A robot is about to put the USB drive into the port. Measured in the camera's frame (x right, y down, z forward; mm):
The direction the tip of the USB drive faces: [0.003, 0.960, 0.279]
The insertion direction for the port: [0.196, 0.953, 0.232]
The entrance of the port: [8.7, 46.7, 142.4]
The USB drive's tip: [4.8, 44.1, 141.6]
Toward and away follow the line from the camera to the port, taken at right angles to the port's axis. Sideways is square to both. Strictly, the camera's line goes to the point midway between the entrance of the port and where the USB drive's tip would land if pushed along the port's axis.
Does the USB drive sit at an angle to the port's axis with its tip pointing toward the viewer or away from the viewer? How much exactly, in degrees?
away, 3°
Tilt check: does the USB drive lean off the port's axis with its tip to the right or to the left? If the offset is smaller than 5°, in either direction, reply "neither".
left
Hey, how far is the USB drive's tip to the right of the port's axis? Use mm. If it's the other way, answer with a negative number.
-3.3
